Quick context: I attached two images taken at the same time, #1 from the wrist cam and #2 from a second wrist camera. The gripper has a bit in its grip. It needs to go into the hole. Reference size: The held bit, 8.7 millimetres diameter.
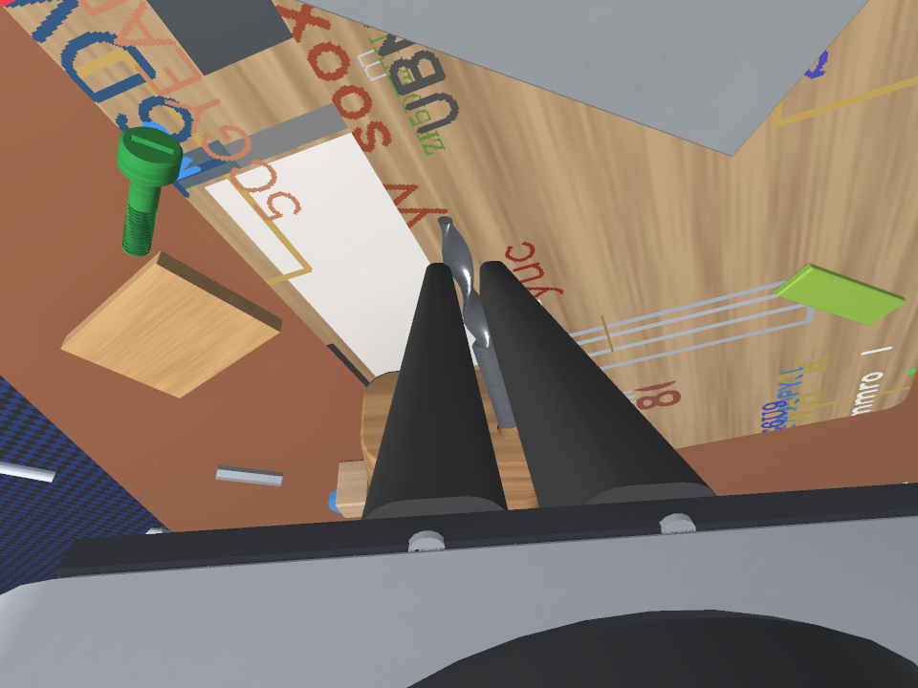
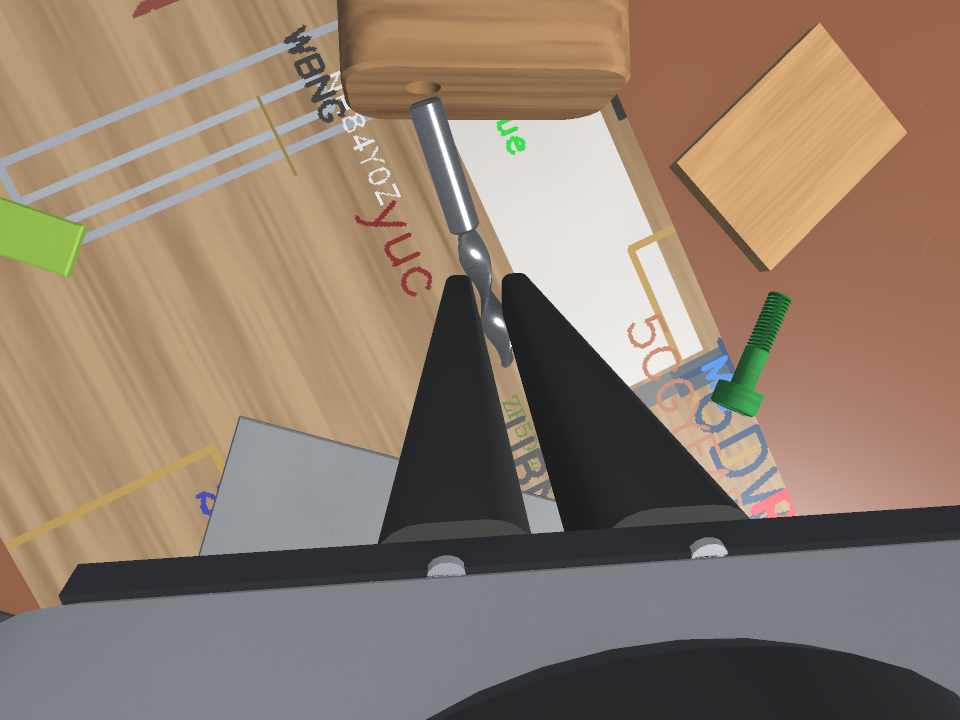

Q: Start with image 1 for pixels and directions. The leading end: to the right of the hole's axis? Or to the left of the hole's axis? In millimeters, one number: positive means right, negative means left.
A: 0
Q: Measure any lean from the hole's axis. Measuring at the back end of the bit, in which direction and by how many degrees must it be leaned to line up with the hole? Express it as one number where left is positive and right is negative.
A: -23°
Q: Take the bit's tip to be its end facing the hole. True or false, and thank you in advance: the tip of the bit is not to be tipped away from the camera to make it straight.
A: False
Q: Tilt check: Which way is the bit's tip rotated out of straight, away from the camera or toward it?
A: The tip is rotated 16° toward the camera.
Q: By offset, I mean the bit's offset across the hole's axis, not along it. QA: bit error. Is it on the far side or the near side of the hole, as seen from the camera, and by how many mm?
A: Far side, 1 mm
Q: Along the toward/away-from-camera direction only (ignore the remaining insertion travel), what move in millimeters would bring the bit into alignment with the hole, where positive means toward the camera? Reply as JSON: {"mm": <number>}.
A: {"mm": 1}
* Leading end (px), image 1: [510, 422]
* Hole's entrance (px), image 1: [509, 428]
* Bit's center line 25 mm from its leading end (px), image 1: [492, 366]
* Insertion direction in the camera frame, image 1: [-0.04, 0.61, 0.79]
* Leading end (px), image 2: [423, 100]
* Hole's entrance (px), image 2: [423, 87]
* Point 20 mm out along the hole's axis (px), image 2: [426, 167]
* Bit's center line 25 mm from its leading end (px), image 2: [454, 194]
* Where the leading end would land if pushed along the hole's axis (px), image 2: [423, 89]
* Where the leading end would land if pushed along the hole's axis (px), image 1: [509, 425]
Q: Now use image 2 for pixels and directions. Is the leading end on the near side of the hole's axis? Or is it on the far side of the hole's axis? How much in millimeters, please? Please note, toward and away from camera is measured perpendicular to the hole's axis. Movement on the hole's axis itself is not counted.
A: 1 mm to the far side
